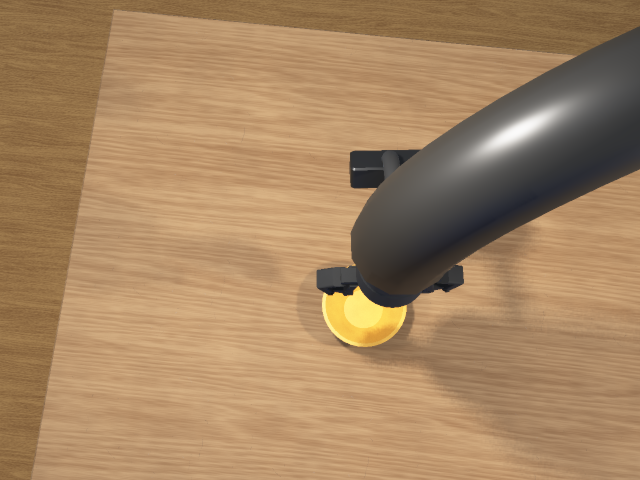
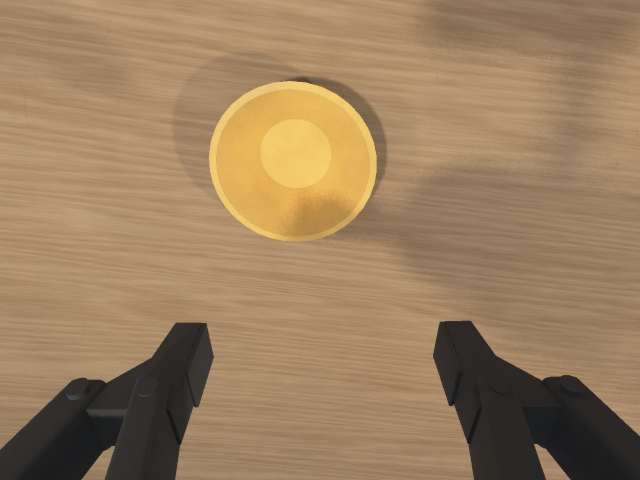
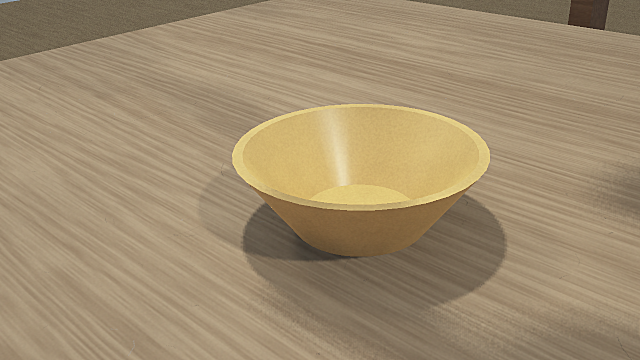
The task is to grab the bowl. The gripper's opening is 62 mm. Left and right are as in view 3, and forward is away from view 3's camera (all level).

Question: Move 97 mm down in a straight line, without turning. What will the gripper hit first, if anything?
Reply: Nothing
